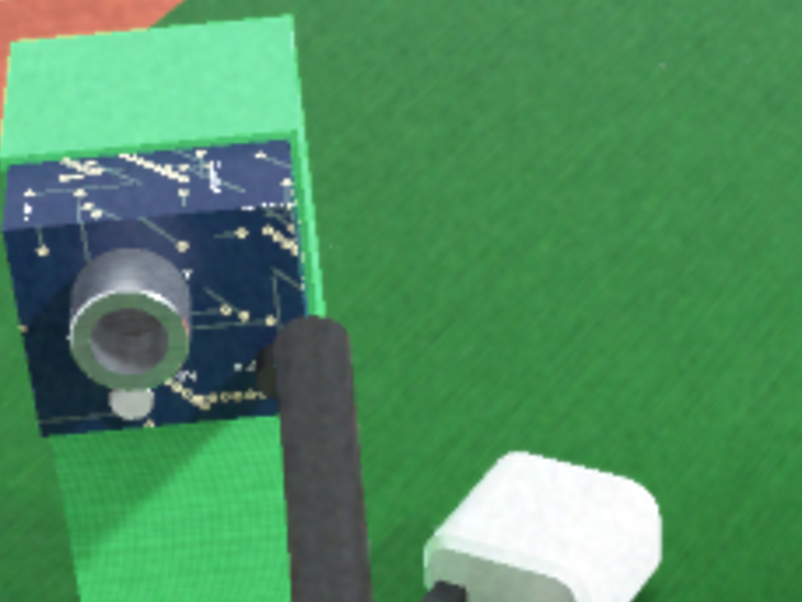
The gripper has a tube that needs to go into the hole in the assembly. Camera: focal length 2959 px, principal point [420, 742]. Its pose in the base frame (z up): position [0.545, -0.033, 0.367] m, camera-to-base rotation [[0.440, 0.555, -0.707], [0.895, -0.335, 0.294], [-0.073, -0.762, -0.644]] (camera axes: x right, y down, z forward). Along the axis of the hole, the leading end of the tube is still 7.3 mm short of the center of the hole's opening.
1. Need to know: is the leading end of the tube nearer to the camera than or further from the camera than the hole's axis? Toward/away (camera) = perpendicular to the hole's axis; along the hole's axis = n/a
Nearer
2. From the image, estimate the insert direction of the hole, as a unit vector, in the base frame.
[-0.92, 0.39, 0.00]
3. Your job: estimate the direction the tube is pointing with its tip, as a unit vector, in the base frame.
[-0.91, 0.38, 0.18]
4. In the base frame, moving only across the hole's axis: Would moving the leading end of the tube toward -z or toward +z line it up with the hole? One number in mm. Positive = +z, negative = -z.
-0.9
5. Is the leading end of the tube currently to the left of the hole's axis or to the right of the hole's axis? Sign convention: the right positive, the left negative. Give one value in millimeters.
+29.9
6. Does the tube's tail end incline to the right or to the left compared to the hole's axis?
Right
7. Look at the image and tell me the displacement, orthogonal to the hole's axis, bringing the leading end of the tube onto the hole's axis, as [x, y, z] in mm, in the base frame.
[-11.8, -27.8, -0.9]
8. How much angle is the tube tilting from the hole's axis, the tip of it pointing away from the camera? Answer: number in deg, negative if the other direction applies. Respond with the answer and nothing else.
-10
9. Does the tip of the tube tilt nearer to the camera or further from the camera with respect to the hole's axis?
Nearer
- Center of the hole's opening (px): [129, 341]
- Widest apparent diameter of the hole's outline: 79 px
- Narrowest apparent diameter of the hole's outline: 66 px
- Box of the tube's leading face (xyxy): [274, 315, 350, 372]
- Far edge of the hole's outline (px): [130, 374]
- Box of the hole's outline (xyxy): [90, 308, 168, 374]
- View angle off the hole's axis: 32 deg
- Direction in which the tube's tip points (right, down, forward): [-0.08, -0.77, 0.64]
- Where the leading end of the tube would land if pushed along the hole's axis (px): [311, 320]
